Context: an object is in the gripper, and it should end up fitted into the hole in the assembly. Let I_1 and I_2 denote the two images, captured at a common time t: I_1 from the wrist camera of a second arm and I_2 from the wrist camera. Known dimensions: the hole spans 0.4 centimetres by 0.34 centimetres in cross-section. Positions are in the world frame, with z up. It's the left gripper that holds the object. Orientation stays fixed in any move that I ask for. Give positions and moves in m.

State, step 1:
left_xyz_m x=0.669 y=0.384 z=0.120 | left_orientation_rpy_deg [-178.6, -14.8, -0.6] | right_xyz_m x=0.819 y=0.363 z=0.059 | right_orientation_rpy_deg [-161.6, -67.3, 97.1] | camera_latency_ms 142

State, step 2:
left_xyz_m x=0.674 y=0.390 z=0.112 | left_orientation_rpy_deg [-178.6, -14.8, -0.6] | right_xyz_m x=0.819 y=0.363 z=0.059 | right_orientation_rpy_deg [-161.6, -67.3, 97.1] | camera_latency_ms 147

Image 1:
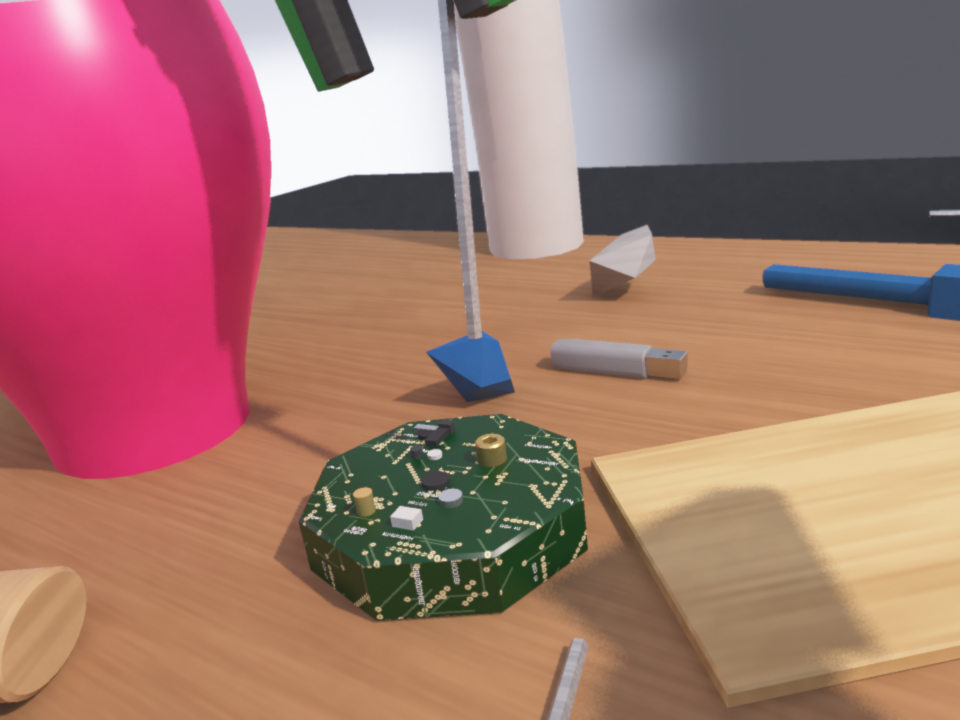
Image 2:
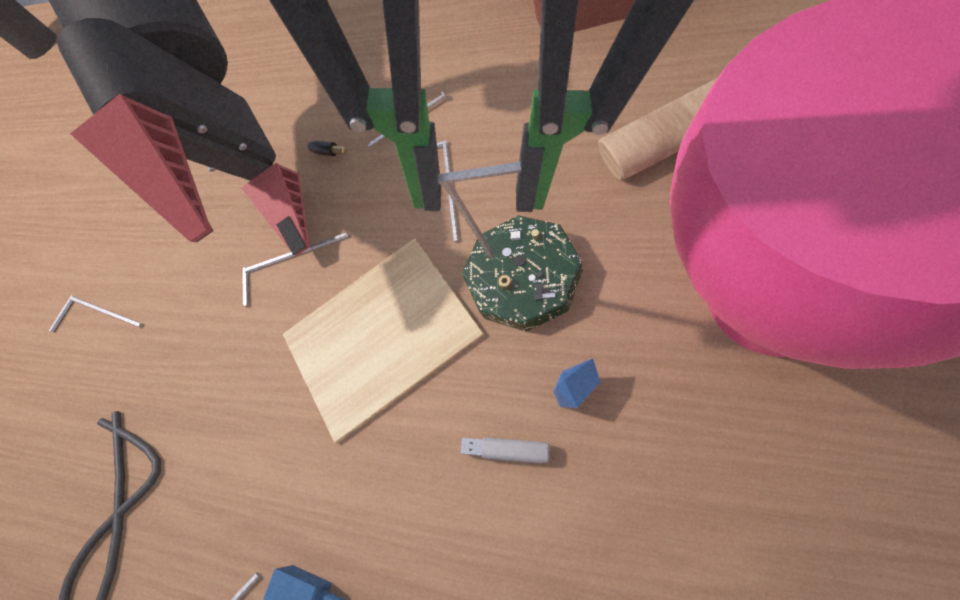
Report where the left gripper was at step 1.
x=0.669 y=0.384 z=0.120
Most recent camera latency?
147 ms
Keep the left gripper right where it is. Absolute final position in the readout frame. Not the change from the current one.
x=0.674 y=0.390 z=0.112
